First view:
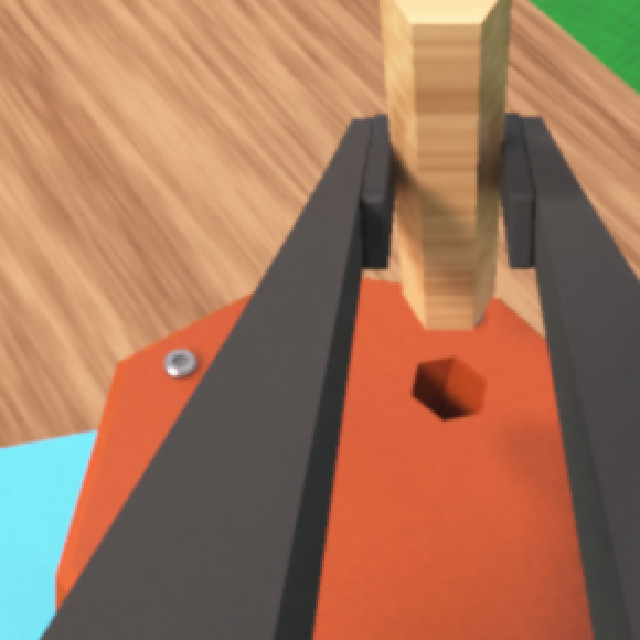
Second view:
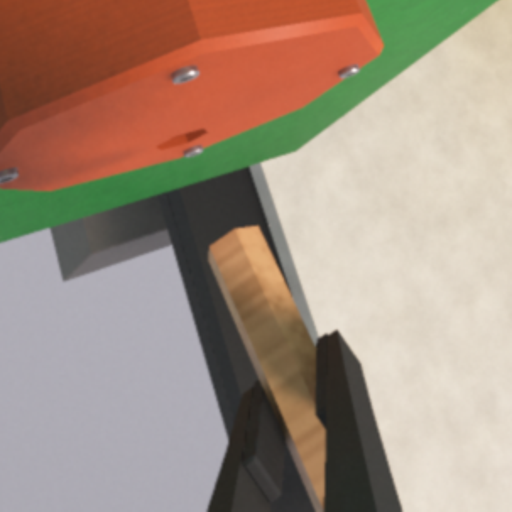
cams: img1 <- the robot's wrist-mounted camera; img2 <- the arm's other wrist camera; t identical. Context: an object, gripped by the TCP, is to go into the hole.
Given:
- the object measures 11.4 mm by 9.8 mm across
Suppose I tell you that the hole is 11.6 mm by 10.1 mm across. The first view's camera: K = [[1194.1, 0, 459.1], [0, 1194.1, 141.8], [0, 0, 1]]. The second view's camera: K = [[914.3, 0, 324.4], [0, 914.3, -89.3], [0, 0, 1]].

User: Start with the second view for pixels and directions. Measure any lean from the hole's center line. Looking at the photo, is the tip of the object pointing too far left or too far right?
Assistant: It's pointing too far left.
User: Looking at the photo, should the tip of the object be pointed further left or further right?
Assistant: It should be pointed further right.
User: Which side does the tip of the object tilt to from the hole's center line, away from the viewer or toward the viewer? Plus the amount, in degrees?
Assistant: away, 18°
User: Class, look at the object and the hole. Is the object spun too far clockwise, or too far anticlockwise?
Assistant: clockwise
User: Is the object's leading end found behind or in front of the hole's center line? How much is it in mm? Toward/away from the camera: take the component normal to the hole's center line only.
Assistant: in front, 5 mm
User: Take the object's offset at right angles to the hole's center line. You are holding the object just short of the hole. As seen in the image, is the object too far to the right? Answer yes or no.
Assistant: Yes
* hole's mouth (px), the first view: (449, 387)
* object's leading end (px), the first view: (449, 293)
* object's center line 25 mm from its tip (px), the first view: (447, 186)
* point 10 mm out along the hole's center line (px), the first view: (464, 341)
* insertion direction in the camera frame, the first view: [-0.20, 0.75, 0.63]
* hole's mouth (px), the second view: (182, 139)
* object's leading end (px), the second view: (233, 243)
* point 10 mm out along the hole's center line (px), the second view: (197, 187)
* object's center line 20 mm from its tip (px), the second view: (278, 343)
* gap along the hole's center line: 22 mm
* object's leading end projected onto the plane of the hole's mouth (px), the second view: (197, 129)
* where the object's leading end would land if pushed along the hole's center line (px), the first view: (416, 403)
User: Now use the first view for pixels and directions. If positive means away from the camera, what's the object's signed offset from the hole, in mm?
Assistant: -4 mm
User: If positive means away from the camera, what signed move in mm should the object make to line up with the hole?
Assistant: +4 mm
